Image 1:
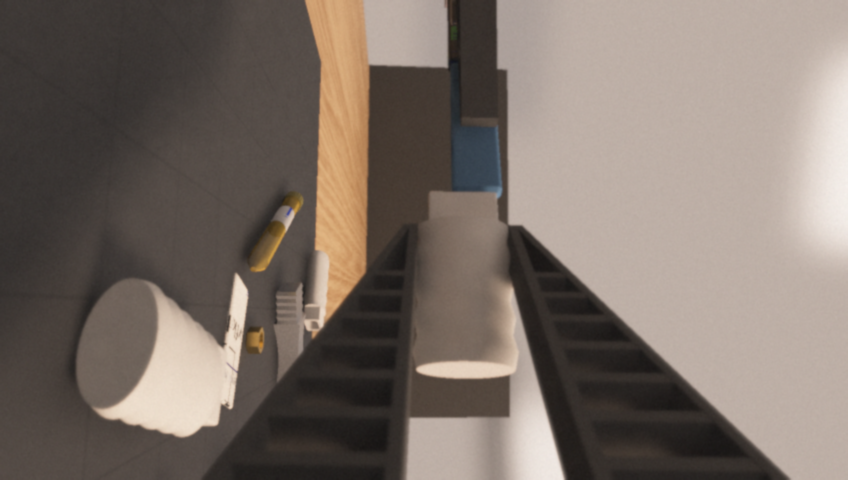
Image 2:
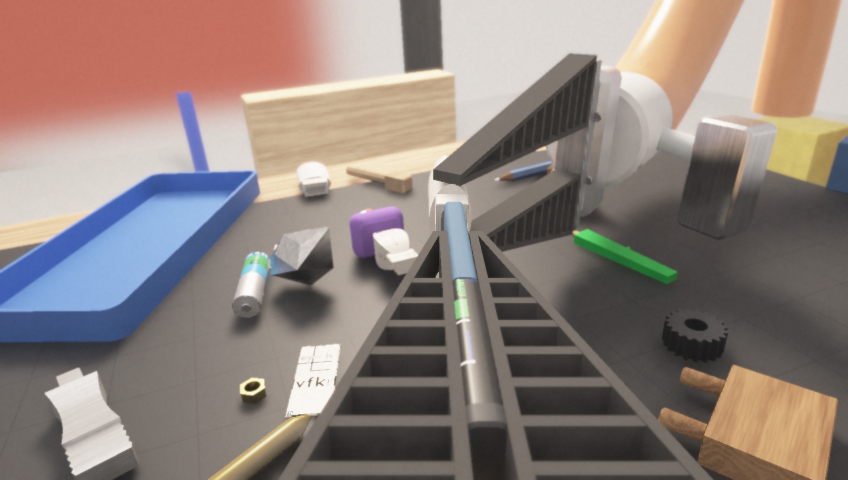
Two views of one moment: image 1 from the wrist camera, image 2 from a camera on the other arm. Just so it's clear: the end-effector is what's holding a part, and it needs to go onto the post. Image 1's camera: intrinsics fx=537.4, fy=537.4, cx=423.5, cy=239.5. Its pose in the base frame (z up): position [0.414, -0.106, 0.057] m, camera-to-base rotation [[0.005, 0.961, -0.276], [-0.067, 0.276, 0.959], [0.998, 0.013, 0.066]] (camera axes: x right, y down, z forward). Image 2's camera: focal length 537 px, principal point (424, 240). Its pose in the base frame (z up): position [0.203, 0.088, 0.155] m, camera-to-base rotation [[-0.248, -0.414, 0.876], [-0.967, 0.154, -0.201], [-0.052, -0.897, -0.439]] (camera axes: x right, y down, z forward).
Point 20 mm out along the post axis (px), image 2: (450, 200)
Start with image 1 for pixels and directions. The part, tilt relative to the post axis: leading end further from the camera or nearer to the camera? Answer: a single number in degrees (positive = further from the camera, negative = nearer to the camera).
0
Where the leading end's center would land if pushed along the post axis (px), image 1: (461, 196)
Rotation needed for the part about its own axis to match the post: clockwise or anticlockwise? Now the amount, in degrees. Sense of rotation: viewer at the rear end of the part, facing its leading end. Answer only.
1 deg clockwise
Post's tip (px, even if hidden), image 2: (453, 220)
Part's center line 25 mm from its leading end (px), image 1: (463, 277)
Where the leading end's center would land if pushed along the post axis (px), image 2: (451, 233)
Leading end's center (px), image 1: (461, 201)
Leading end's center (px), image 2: (451, 231)
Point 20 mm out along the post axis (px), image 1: (479, 255)
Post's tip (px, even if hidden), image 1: (476, 196)
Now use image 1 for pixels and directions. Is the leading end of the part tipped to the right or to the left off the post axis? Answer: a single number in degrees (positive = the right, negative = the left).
0
